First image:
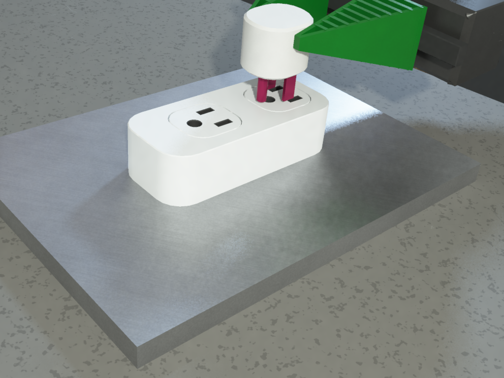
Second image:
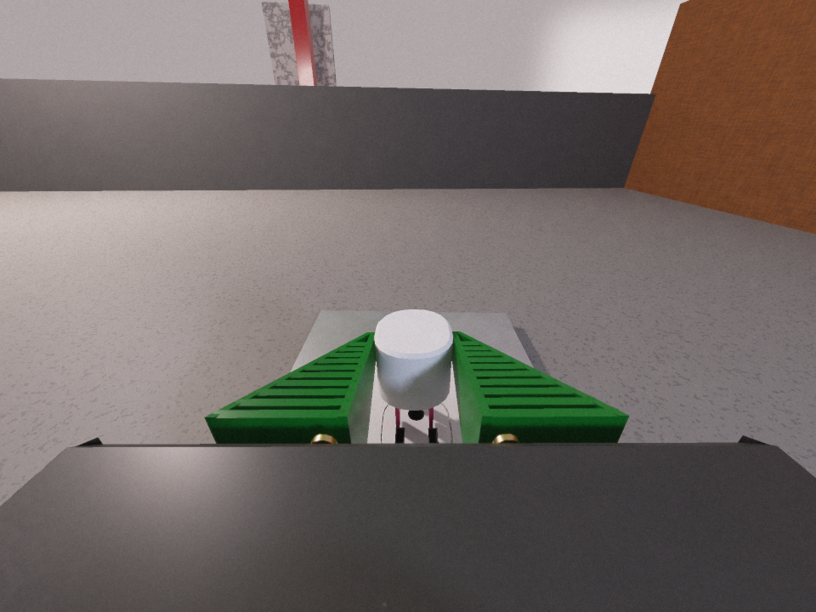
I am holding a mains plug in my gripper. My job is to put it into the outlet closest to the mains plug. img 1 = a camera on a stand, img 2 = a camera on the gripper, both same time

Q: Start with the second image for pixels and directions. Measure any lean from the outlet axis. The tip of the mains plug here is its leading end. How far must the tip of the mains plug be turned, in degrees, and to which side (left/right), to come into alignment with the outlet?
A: 2 degrees, left
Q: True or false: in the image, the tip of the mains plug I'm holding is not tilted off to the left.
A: True
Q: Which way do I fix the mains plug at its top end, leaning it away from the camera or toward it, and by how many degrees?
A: Toward the camera, 2°
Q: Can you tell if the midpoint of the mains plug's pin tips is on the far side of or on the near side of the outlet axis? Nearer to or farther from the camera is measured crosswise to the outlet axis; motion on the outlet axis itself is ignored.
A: Far side
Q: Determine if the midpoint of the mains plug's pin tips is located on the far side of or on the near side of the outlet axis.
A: Far side
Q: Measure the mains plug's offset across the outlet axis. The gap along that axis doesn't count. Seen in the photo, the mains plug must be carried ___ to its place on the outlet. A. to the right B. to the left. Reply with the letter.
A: A
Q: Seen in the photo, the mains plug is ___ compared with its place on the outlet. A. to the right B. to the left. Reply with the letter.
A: B
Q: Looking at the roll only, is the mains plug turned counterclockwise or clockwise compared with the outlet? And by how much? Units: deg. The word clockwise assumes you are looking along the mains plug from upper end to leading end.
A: 0°
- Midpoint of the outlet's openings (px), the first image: (277, 96)
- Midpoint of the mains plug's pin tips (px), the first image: (270, 97)
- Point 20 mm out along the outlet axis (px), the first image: (281, 57)
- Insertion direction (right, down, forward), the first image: [-0.09, 0.83, 0.56]
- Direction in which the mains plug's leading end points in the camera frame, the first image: [-0.08, 0.80, 0.59]
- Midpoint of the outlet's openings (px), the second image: (416, 425)
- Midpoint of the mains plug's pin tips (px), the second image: (414, 412)
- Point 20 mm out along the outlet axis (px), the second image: (417, 388)
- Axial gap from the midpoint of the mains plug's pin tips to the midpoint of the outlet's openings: 1 mm
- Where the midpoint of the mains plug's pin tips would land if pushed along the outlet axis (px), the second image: (414, 414)
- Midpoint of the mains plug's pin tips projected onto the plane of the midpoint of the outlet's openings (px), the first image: (270, 99)
